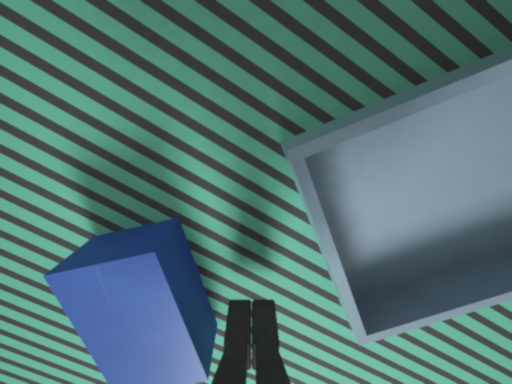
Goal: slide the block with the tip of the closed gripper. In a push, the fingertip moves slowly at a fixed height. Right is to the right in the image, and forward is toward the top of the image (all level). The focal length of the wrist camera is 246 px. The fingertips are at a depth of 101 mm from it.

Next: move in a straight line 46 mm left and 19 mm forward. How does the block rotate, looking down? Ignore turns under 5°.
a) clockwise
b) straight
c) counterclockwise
c
